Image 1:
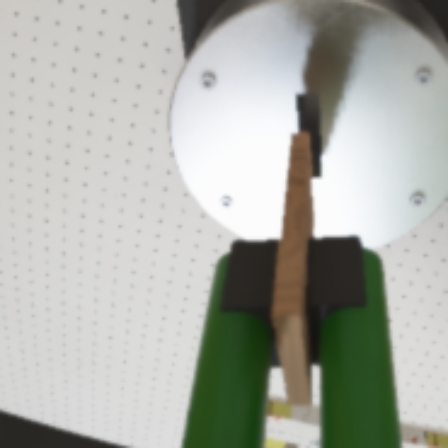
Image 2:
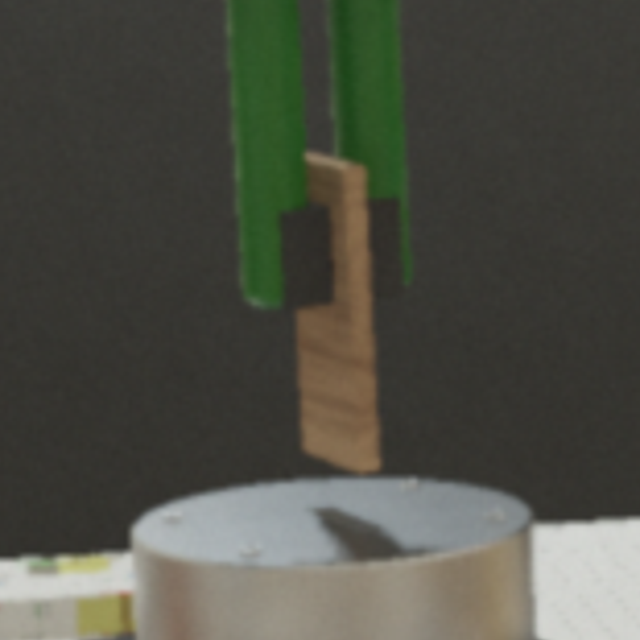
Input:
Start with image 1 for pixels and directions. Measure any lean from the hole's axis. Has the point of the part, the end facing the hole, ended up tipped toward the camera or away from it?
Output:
Away from it
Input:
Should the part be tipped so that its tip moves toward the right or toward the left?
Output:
Its tip should move toward the right.
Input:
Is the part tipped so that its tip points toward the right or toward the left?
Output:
Its tip points toward the left.
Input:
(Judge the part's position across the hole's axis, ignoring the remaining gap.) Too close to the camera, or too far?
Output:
Too far.
